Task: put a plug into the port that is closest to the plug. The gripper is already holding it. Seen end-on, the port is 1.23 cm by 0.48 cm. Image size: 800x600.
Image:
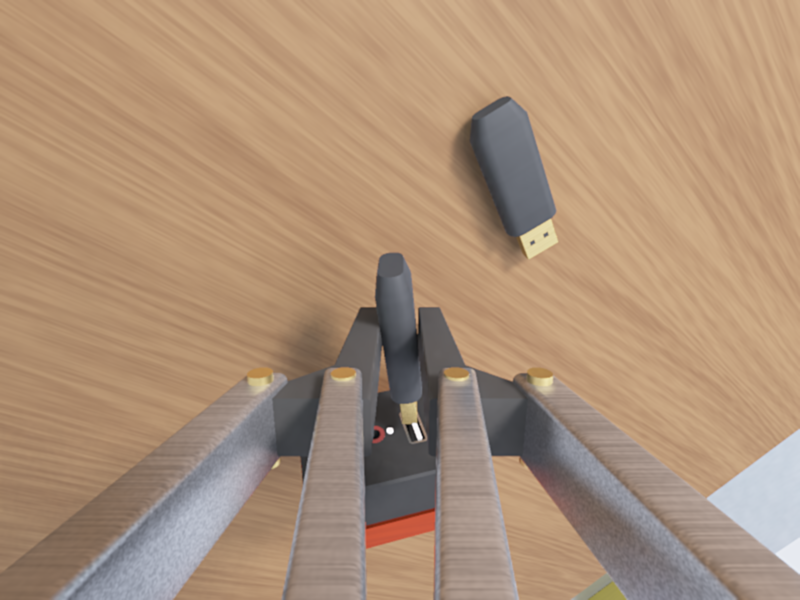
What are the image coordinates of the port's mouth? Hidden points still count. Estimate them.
(413, 426)

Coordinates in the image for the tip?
(409, 409)

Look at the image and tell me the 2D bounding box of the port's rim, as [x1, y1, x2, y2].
[401, 410, 425, 442]

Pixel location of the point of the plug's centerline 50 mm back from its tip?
(392, 276)

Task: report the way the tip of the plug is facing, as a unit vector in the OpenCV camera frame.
[0.10, 0.81, 0.58]

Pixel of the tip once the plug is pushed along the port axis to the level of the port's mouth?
(409, 424)

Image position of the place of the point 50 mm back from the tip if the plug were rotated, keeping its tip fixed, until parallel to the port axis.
(410, 271)

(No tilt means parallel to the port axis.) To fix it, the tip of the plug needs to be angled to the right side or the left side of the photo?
It needs to be angled to the left side.

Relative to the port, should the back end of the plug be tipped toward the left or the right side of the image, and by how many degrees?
Toward the right side, 5 degrees

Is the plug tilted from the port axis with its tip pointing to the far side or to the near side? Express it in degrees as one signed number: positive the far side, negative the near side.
3

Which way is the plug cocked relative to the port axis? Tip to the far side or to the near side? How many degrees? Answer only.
far side, 3°

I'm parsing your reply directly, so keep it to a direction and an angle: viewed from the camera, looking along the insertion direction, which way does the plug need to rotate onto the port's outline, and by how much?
counterclockwise 15°

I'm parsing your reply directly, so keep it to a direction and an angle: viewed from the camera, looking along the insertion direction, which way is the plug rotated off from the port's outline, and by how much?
clockwise 15°
